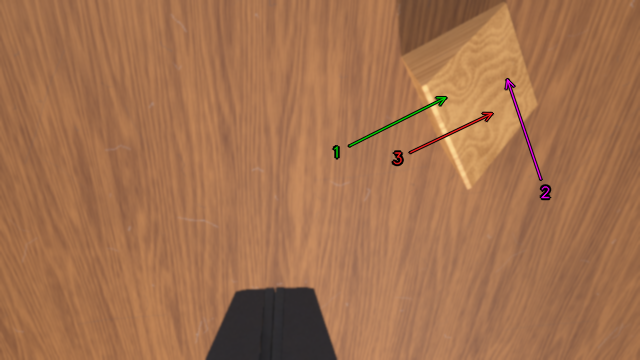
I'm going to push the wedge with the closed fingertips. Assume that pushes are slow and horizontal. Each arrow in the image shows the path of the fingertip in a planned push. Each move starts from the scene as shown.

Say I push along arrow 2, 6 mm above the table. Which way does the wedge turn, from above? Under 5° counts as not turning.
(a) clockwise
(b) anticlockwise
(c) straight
b

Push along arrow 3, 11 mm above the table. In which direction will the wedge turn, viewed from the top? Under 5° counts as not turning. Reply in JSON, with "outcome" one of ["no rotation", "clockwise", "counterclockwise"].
{"outcome": "counterclockwise"}

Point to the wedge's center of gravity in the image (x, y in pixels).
(465, 98)
